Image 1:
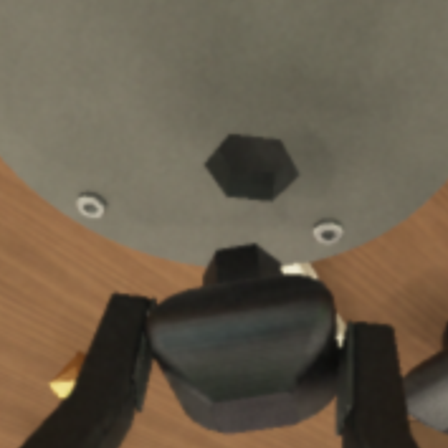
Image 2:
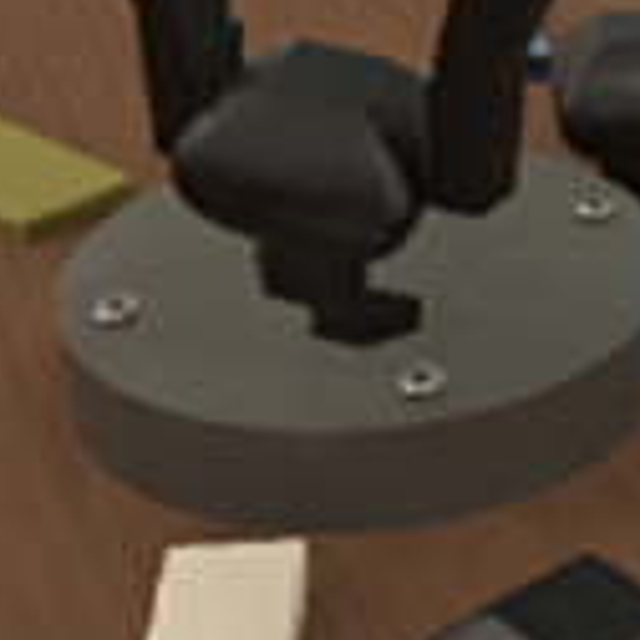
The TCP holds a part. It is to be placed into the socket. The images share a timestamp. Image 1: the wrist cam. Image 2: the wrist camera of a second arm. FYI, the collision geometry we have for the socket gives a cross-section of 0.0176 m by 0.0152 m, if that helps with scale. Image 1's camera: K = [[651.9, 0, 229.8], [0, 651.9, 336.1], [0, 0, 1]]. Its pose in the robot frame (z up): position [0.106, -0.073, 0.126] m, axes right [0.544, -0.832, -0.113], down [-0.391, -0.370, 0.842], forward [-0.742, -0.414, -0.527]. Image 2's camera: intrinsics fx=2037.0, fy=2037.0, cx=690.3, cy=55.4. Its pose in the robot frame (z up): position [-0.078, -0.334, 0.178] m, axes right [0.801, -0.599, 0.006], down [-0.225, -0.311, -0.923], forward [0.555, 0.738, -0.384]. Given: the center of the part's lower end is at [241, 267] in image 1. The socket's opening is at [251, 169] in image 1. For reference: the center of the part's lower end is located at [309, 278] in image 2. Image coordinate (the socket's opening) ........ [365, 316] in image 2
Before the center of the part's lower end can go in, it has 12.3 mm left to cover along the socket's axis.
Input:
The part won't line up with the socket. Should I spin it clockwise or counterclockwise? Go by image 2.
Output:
Spin it 13° clockwise.
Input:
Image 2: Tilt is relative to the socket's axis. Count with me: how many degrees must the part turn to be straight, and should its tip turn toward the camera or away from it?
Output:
5 degrees, toward the camera.
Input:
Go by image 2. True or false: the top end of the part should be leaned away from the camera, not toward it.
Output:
True
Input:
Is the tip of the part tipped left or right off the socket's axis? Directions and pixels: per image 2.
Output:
Left
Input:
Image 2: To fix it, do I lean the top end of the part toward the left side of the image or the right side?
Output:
Left side
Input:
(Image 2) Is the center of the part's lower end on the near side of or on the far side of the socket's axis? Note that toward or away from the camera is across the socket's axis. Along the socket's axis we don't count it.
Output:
Near side
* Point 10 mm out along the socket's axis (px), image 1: [246, 210]
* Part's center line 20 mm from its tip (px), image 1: [250, 359]
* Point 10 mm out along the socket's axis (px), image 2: [361, 251]
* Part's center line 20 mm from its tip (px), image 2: [325, 143]
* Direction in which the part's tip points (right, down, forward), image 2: [-0.18, 0.89, 0.43]
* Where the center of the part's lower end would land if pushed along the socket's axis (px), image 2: [315, 362]
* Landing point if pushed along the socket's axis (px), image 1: [247, 218]
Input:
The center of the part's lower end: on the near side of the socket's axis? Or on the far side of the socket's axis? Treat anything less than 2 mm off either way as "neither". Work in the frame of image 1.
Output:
Far side
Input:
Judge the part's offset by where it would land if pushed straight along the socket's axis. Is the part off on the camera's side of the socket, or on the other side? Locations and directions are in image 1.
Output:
the other side
